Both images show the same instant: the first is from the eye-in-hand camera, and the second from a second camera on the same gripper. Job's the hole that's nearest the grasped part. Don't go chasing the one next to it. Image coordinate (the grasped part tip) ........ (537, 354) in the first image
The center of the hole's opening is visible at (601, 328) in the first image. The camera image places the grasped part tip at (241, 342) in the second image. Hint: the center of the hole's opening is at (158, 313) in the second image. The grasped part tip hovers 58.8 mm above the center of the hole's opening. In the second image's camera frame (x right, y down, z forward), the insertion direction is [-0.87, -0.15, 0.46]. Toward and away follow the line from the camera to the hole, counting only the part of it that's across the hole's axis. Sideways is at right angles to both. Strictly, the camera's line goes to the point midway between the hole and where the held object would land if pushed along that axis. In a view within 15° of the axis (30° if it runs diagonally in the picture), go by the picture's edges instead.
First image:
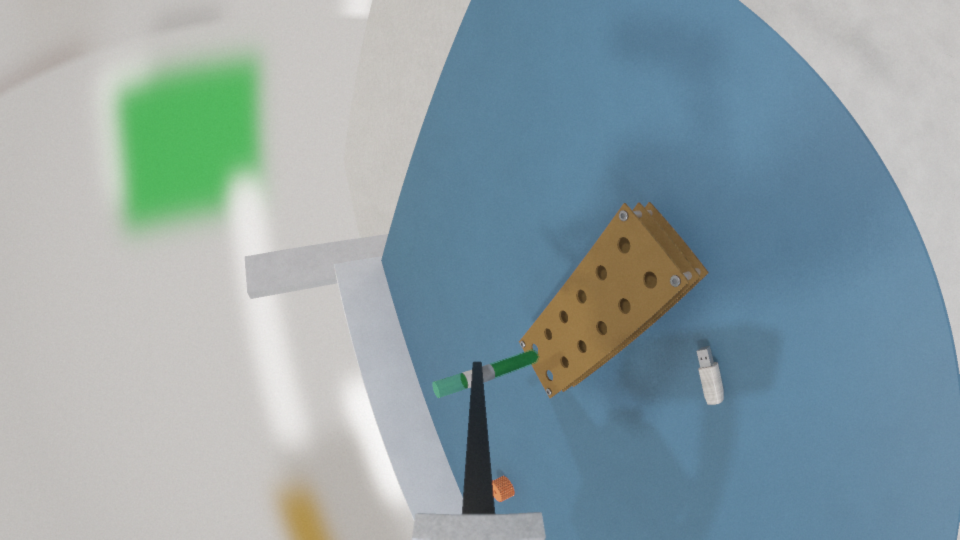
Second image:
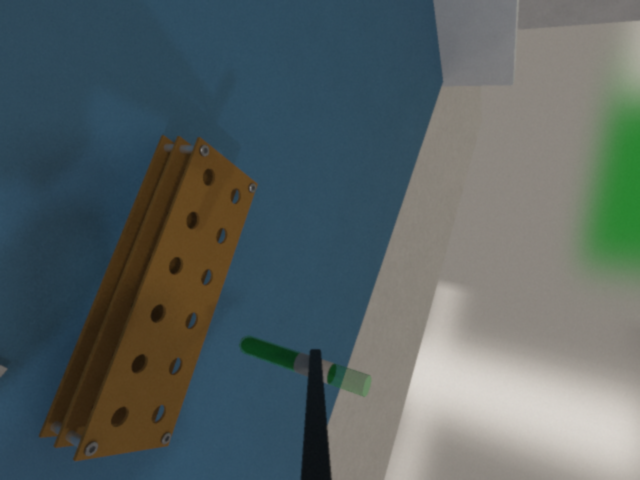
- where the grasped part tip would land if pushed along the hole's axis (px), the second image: (157, 313)
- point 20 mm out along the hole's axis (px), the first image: (582, 336)
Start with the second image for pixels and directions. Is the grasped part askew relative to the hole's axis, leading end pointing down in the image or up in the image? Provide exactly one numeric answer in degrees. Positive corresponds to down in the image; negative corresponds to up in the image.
0.0
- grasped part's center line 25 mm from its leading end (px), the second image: (284, 357)
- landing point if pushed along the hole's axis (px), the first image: (602, 328)
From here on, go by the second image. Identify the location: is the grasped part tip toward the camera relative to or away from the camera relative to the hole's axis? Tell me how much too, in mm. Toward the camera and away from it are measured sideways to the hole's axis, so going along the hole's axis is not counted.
0.6 mm toward
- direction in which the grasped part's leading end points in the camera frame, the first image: [0.86, -0.16, 0.48]
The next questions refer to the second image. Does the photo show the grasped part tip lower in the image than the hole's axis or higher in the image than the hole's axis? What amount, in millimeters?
0.2 mm lower
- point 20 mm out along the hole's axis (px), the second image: (184, 322)
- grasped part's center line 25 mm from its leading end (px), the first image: (502, 367)
